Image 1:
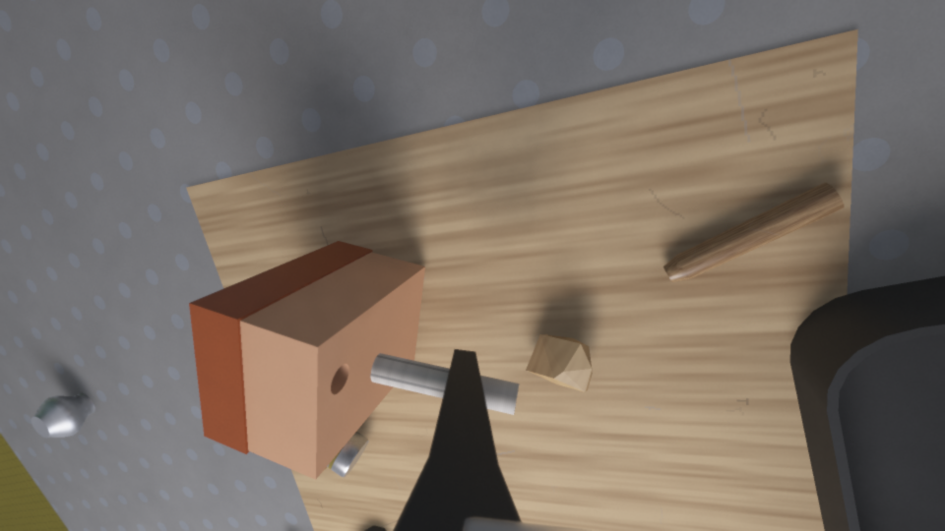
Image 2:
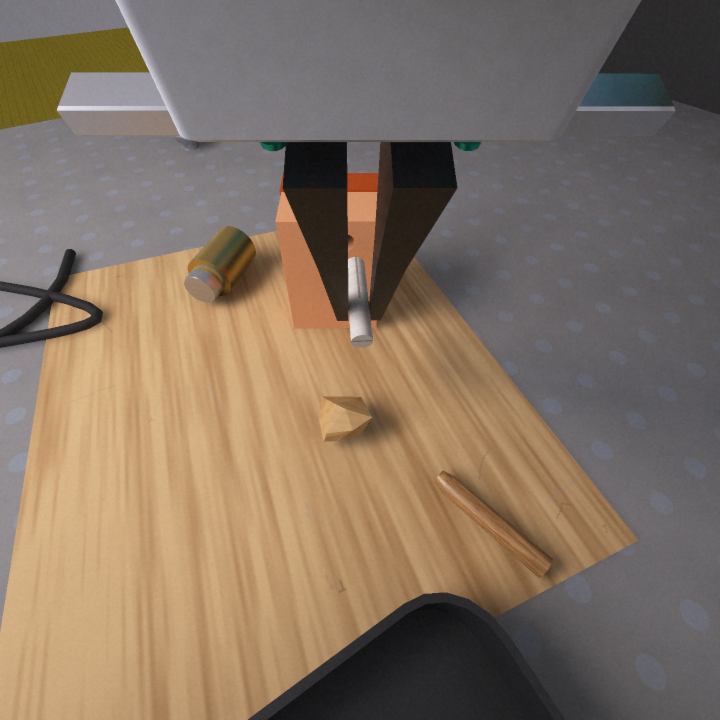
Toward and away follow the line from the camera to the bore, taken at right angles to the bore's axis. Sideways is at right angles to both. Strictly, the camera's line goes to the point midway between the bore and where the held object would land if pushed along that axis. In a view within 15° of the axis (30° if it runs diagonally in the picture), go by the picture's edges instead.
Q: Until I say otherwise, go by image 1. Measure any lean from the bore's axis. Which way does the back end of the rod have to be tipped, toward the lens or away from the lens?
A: Toward the lens

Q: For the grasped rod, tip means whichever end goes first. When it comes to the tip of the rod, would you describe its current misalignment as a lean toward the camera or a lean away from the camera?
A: Toward

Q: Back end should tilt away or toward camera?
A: toward

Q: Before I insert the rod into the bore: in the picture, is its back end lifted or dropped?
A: Lifted

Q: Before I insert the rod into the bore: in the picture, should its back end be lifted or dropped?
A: Dropped

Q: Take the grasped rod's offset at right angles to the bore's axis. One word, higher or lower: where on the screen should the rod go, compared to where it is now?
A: lower

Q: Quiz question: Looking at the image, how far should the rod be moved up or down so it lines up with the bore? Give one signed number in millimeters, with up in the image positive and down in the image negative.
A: -6.5 mm

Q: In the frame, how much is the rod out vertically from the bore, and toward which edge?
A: 6.5 mm, toward the top edge
